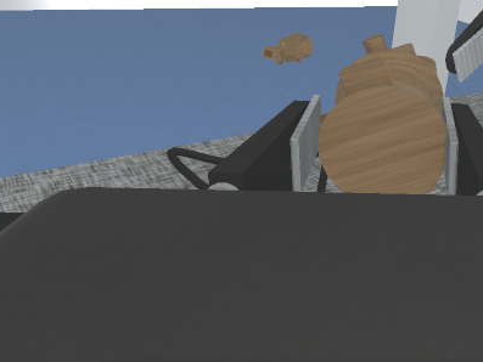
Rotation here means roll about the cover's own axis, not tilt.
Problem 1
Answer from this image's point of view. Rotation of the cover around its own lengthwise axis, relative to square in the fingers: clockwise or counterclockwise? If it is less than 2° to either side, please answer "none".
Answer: counterclockwise
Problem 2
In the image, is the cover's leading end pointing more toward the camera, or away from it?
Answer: away
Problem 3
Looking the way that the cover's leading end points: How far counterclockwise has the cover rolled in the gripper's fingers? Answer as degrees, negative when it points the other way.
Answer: 19.2
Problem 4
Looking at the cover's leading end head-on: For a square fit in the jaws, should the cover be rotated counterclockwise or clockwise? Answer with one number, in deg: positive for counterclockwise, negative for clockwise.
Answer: 19.2
